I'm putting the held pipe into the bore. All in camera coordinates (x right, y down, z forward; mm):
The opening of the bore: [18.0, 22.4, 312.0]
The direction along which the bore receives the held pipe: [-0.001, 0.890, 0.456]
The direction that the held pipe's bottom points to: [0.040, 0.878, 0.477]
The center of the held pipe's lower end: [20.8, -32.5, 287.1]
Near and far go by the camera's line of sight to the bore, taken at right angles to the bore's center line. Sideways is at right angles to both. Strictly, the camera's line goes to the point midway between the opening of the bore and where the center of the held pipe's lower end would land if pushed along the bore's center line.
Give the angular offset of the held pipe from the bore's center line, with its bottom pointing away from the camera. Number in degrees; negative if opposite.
1
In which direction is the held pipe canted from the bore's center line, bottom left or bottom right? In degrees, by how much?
Right, 2 deg
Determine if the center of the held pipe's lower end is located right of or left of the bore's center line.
Right
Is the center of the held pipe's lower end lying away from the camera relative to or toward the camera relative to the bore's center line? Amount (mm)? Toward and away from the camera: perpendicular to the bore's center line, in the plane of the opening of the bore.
Away, 3.1 mm
